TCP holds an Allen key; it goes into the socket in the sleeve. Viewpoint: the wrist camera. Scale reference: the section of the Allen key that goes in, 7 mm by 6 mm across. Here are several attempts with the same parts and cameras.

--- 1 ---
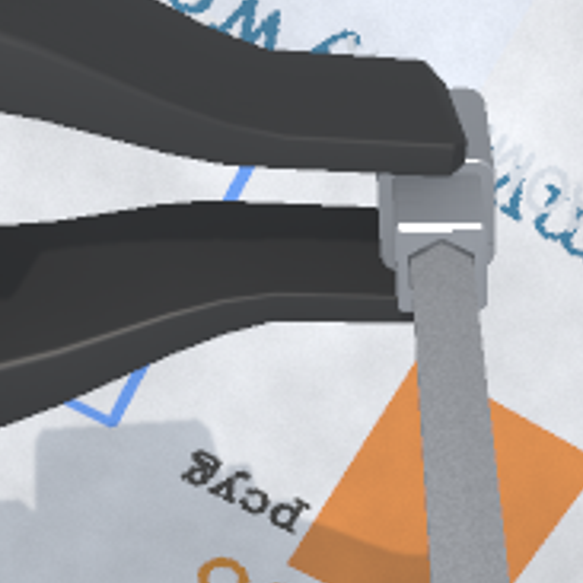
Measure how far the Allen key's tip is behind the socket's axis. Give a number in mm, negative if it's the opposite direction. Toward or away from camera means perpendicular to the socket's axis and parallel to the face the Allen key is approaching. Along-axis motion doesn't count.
0

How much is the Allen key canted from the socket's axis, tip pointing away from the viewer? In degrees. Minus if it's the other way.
0

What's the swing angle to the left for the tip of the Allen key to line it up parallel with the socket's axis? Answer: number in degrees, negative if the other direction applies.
0

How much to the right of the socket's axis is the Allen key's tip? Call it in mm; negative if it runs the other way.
0

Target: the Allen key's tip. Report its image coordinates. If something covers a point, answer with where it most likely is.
[442, 272]

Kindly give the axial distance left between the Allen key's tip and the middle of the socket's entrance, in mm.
0

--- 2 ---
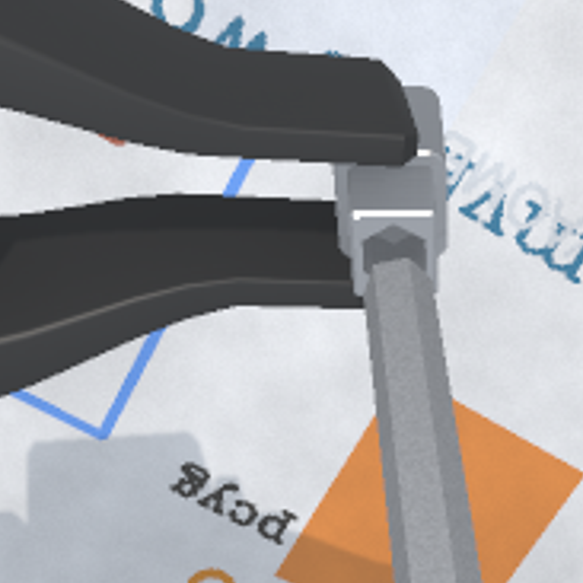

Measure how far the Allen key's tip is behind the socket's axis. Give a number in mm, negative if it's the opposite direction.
-2

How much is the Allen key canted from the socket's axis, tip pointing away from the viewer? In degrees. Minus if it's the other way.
0

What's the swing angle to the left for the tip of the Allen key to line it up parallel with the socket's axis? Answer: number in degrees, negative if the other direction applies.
-3

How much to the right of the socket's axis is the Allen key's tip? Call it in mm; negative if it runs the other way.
0

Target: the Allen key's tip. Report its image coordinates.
[397, 284]

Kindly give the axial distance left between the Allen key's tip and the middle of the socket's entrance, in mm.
8

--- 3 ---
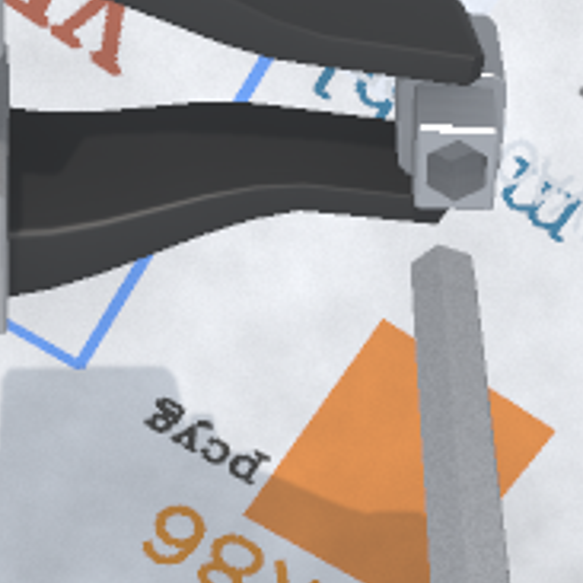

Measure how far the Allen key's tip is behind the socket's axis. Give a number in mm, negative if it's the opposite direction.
-2

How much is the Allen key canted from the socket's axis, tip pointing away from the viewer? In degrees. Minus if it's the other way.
0

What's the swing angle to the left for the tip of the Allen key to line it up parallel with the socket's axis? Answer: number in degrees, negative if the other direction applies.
0

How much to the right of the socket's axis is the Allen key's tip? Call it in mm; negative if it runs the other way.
-2

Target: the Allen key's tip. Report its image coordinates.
[443, 272]

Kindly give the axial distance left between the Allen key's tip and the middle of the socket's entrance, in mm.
22

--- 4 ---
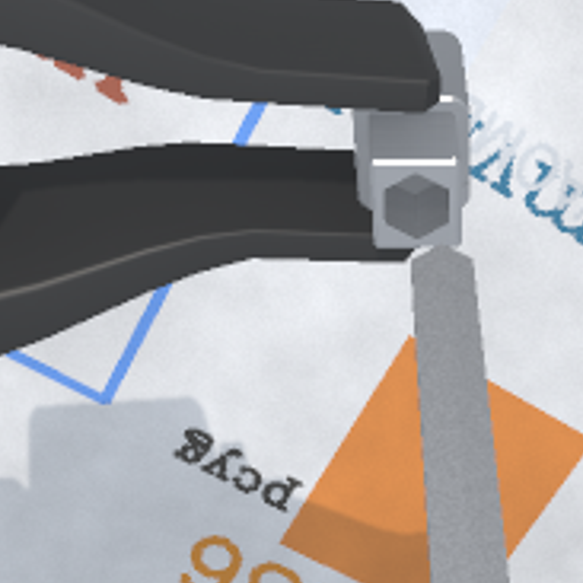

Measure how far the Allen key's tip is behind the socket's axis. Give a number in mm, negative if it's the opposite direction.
3

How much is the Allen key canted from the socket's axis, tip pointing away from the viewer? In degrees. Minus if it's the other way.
0

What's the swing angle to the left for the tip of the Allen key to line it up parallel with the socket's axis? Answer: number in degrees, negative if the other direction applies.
0

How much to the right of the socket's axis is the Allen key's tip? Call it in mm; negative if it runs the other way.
2

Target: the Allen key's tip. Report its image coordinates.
[442, 272]

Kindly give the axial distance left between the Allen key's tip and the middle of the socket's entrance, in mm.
7

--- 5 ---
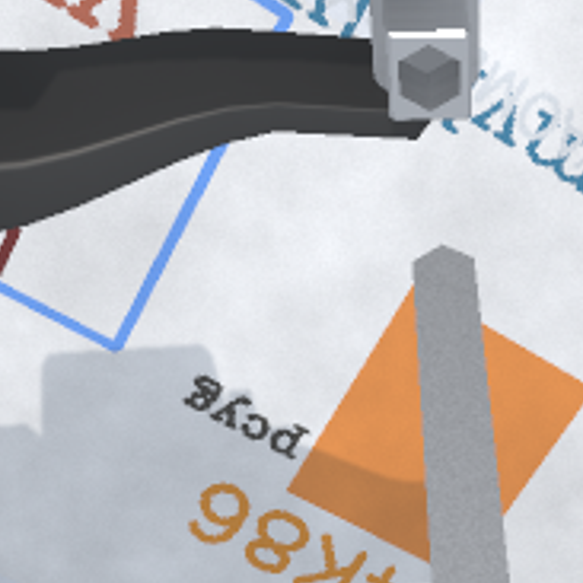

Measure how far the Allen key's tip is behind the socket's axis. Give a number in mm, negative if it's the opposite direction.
6

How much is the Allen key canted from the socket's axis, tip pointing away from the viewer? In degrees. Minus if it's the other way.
0

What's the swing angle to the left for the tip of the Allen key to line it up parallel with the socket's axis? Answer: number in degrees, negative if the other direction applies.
0

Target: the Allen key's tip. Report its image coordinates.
[444, 272]

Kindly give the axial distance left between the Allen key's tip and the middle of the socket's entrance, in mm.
26

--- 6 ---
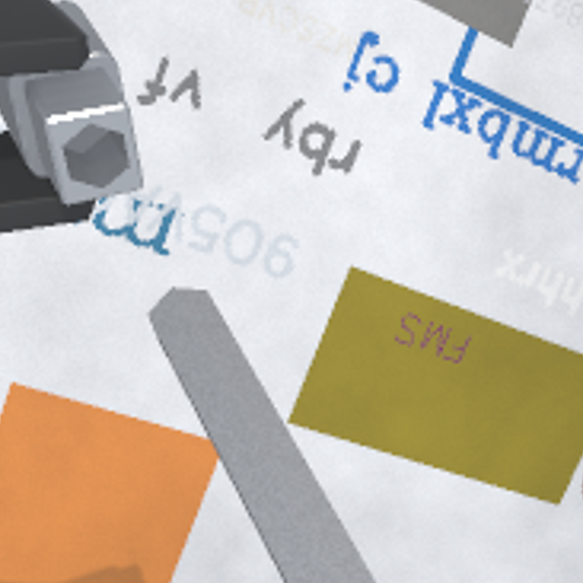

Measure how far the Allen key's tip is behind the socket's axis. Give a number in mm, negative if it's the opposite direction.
2

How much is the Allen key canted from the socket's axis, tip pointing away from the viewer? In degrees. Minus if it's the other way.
0

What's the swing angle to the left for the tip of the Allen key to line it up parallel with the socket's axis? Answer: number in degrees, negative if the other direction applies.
1

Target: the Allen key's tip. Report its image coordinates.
[182, 314]

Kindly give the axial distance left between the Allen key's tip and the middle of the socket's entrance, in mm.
29

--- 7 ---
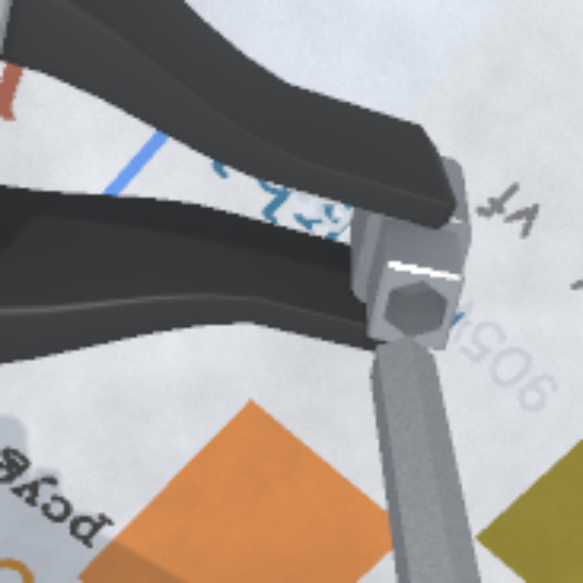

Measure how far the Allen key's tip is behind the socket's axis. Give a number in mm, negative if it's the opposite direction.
-2

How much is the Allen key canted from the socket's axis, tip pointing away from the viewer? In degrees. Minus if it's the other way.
7

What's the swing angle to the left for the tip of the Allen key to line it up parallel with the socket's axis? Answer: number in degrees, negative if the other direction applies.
-3

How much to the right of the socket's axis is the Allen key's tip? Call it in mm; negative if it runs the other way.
-2

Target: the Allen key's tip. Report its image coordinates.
[401, 364]

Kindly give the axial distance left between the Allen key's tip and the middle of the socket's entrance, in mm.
13

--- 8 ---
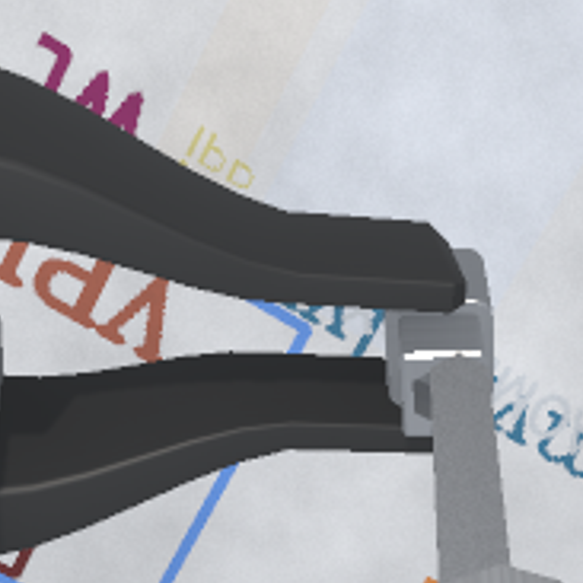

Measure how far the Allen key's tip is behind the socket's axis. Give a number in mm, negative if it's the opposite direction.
-3

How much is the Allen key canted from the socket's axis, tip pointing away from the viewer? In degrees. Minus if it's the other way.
1

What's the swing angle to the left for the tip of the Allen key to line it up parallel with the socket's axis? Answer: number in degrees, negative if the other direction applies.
1

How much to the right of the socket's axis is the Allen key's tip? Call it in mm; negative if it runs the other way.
2

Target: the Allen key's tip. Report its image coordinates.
[459, 380]

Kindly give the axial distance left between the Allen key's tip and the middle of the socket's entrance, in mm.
2
